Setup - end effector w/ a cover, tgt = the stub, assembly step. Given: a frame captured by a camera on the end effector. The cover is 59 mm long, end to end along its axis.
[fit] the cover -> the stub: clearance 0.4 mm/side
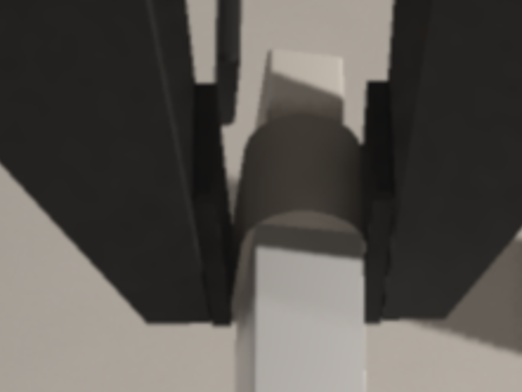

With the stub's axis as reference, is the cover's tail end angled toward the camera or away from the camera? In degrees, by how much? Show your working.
If it were straight, the cover would be seen about 48° from end-on
It's seen about 48° from end-on
Its tail end leans 48 - 48 = 0°
Answer: 0°
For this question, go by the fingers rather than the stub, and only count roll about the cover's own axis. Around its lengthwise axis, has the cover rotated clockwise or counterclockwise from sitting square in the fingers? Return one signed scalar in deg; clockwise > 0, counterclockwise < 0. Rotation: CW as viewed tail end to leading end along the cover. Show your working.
Across its leading end, its midline runs from (258,103) to (329,111)
Square in the fingers, that would run from (258,107) to (330,107)
So it's rolled about 9° clockwise
Answer: 9
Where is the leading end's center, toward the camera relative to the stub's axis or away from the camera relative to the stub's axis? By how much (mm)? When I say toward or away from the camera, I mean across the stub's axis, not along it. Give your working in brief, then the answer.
Leading end at (294,107), stub at (226,95)
Gap along the axis ≈ 0.3 mm
Pushed straight on, it lands at (294,104)
Its miss has a component of 7.8 px away from the camera
Scale that way ≈ 6.91 px/mm
Offset = 7.8 / 6.91 = 1.1 mm
Answer: away, 1.1 mm
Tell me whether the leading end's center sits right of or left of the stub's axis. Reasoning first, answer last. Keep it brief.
Leading end at (294,107), stub at (226,95)
Gap along the axis ≈ 0.3 mm
Pushed straight on, it lands at (294,104)
Its miss has a component of 67.8 px right
Scale that way ≈ 9.46 px/mm
Offset = 67.8 / 9.46 = 7.2 mm
Answer: right
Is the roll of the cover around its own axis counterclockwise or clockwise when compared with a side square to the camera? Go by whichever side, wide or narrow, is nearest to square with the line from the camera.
clockwise
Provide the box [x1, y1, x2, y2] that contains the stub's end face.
[219, 61, 234, 126]
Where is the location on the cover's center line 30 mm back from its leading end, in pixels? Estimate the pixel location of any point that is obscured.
(294,357)
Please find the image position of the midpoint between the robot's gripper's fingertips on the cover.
(295,275)
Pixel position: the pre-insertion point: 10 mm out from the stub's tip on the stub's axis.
(224,174)
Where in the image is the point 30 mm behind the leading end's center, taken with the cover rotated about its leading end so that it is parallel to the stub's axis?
(294,357)
